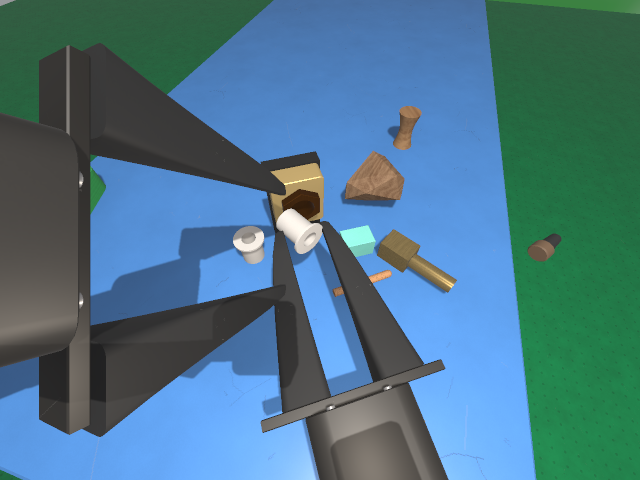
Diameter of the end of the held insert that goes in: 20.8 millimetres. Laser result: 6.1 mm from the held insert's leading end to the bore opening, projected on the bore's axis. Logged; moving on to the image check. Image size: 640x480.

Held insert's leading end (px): (286, 219)
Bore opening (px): (302, 209)
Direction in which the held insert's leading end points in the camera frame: [-0.70, -0.57, 0.43]
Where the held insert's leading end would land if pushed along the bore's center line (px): (284, 214)
